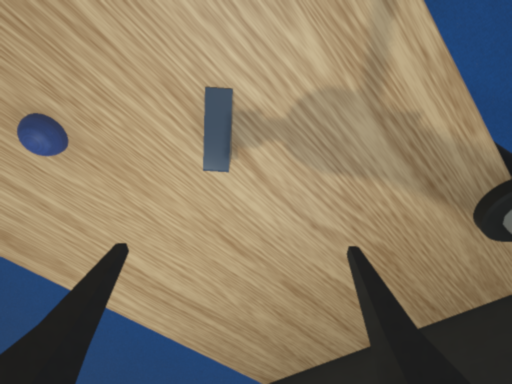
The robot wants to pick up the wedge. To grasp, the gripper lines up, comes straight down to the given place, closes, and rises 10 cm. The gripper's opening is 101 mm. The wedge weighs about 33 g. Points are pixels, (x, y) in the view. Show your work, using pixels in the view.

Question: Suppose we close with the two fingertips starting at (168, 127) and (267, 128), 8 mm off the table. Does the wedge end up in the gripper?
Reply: Way in: clear.
The fingers overlap it by 13 mm from their tips.
Width at the pads: 26 mm
Once gripped, the pads press on it head-on.
Weight: about 33 g
Center of mass: (218, 138), 9 mm horizontally from the middle of where it's gripped
The pads can hold that.
Answer: Yes.
